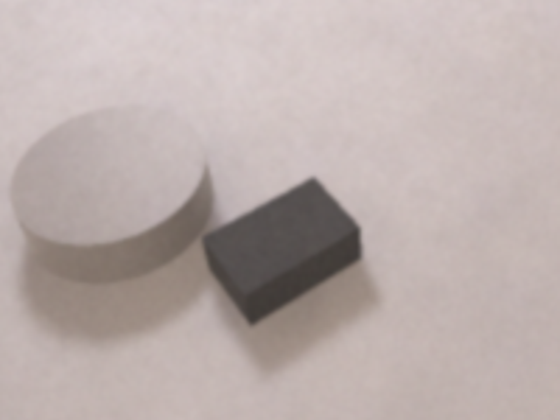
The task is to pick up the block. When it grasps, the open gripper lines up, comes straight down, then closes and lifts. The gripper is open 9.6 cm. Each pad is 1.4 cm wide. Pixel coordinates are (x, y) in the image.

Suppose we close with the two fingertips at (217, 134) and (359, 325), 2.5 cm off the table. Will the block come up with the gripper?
No
